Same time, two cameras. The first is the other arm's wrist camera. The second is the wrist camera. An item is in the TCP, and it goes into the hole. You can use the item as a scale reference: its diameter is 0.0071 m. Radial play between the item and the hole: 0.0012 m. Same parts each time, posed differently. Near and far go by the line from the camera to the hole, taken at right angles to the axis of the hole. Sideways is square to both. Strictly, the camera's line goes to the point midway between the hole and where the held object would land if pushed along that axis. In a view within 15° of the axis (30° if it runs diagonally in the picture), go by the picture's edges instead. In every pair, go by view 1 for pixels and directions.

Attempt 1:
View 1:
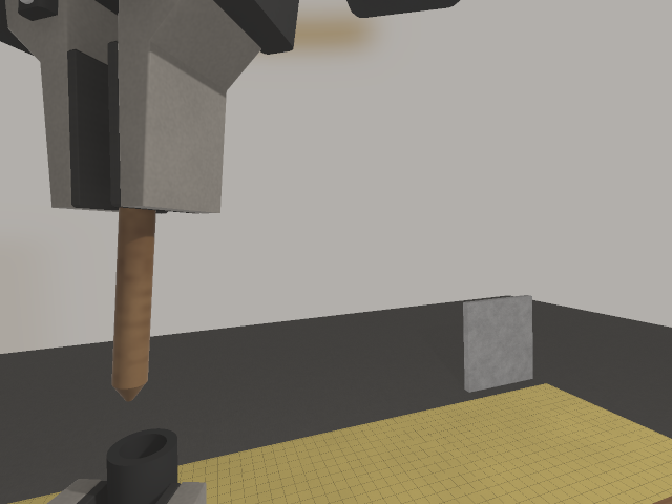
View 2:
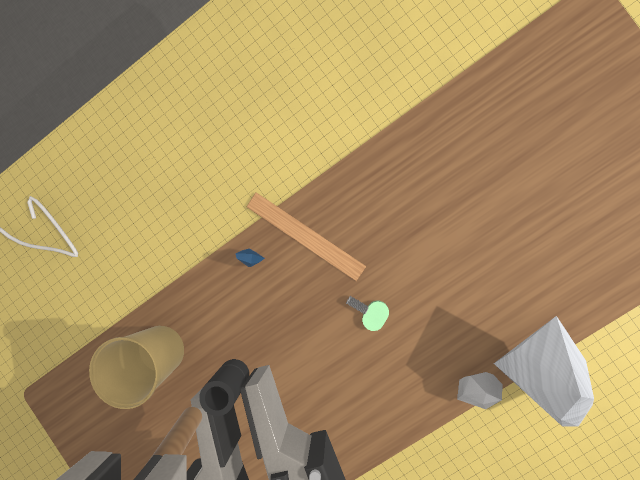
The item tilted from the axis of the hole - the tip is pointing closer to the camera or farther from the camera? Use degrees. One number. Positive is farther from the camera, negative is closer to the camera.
+3

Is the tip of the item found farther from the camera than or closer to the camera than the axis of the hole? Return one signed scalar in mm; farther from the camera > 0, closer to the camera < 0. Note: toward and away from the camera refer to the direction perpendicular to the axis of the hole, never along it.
+3.2

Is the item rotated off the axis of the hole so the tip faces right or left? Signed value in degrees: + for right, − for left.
-3

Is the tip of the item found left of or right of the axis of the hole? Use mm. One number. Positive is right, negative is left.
-2.6
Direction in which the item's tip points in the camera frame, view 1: [-0.09, 0.99, 0.08]

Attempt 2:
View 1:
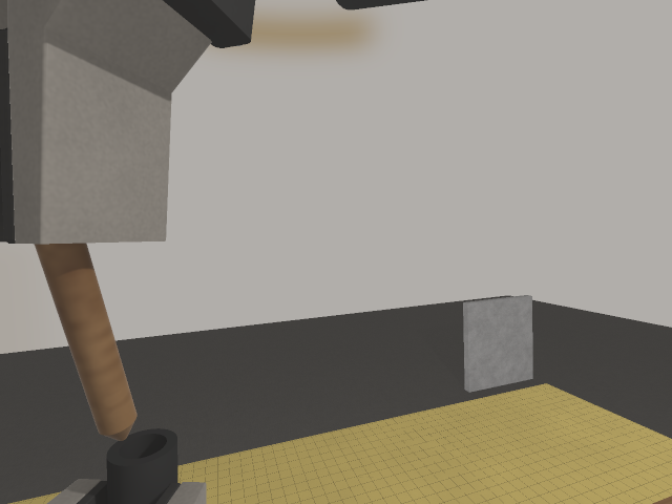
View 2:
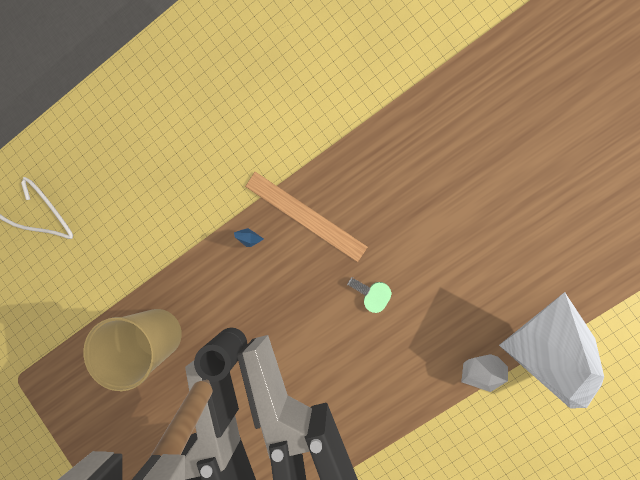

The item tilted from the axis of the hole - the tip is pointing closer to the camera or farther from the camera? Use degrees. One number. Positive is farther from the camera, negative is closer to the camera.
+10

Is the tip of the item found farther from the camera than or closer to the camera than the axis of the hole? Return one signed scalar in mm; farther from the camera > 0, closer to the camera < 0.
-3.0

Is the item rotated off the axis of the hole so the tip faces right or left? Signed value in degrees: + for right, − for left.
+11

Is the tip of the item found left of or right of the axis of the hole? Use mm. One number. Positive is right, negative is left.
-3.8
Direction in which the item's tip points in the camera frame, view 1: [0.07, 0.95, 0.30]

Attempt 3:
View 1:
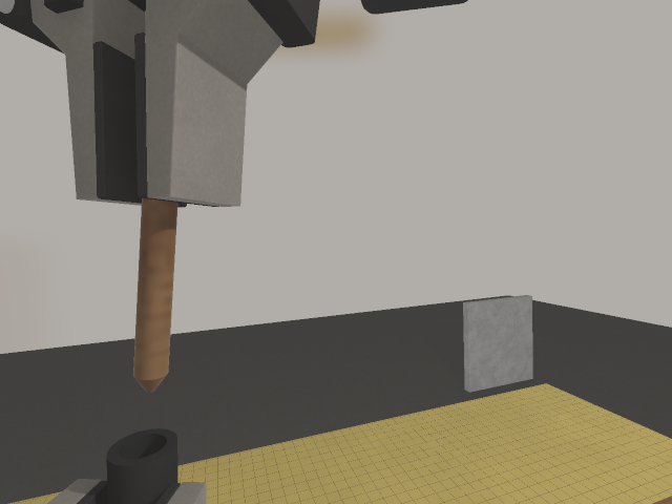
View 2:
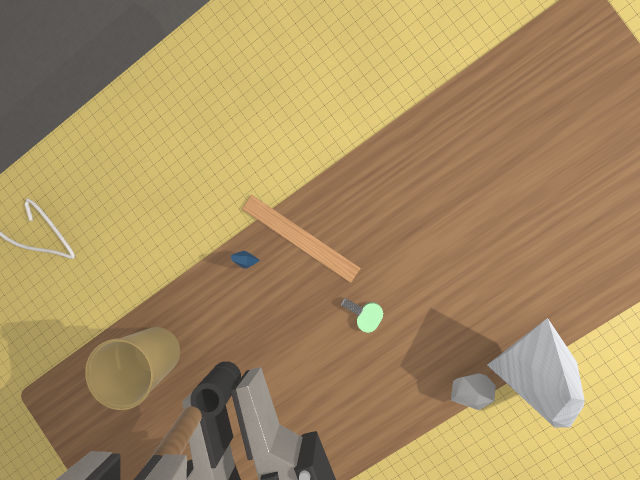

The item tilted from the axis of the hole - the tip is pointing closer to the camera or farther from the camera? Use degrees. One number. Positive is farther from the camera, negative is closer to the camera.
+4

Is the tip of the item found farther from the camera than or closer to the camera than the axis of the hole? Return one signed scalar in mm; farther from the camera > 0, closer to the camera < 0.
+1.5

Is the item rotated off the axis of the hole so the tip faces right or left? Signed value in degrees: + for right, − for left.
-3

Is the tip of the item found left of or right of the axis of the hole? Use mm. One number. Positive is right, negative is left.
+1.5
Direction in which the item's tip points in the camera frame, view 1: [-0.09, 0.99, 0.08]

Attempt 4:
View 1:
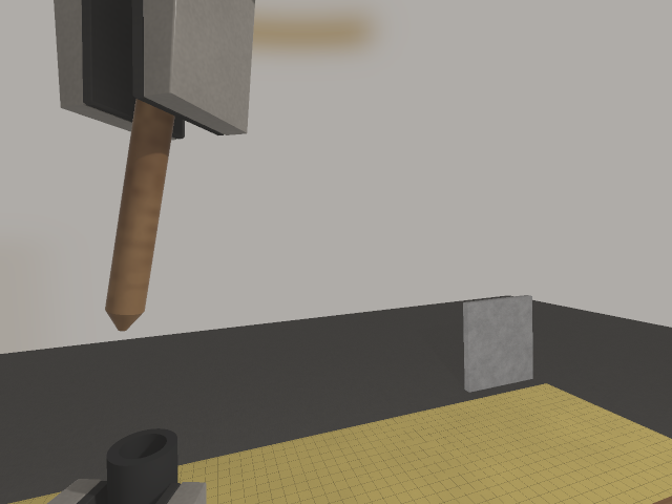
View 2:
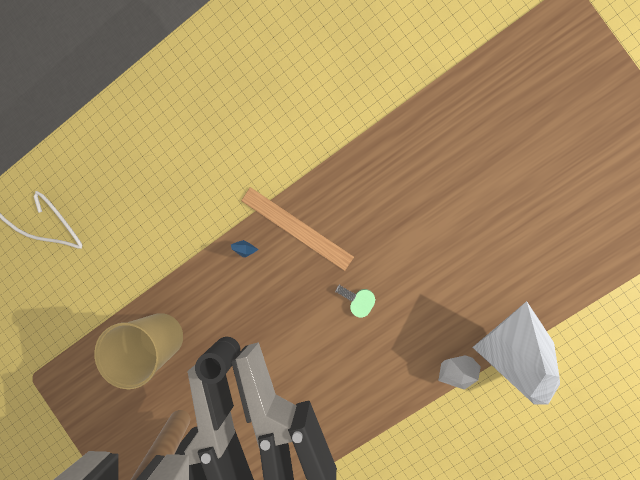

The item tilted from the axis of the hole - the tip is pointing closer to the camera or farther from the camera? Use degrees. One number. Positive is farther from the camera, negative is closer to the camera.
+6

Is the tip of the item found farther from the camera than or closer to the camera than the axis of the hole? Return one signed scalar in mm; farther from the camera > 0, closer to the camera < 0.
-3.9

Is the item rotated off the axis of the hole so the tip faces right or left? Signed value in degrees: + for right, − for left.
-8

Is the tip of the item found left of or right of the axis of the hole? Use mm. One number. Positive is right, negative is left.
-3.5
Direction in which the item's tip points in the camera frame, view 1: [-0.19, 0.98, 0.06]
